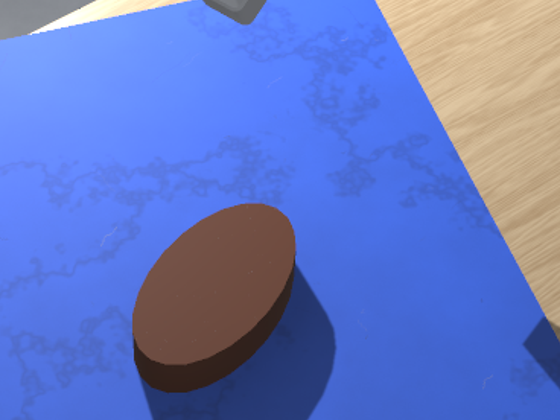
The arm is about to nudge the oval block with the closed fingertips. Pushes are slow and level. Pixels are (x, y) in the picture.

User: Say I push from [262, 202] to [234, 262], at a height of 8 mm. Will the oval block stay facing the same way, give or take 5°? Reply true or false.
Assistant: true
